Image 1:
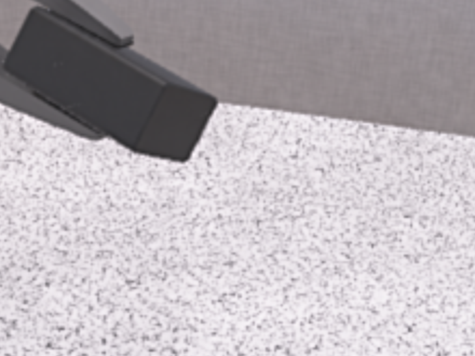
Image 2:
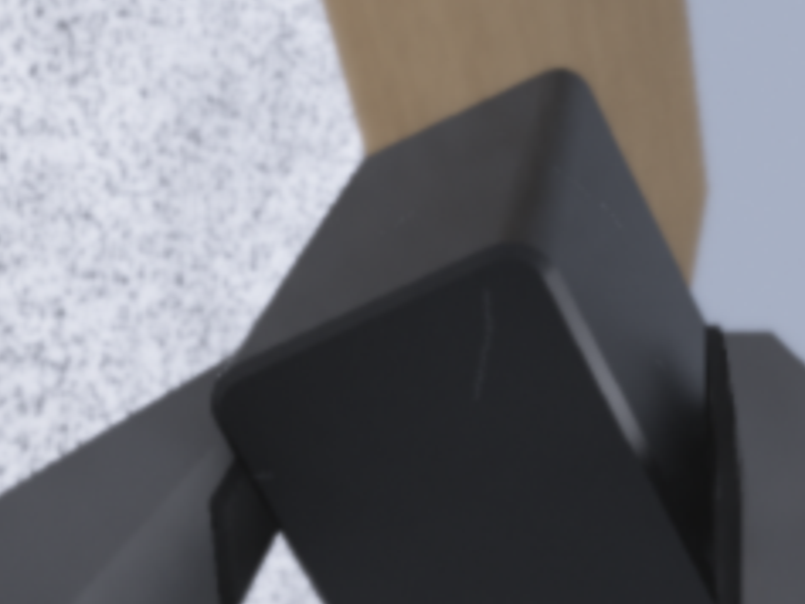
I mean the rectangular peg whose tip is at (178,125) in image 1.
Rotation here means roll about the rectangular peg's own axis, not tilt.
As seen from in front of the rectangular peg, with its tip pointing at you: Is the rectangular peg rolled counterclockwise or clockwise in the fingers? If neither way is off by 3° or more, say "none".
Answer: Clockwise
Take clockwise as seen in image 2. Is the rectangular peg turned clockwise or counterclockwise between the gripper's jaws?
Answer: Counterclockwise
